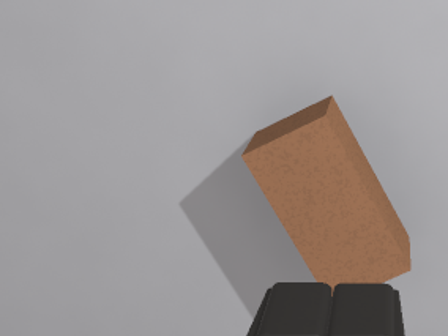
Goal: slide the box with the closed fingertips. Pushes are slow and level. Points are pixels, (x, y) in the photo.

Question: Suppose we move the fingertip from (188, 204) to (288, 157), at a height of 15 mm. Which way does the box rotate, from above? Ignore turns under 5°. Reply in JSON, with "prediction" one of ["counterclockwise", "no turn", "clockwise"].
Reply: {"prediction": "clockwise"}
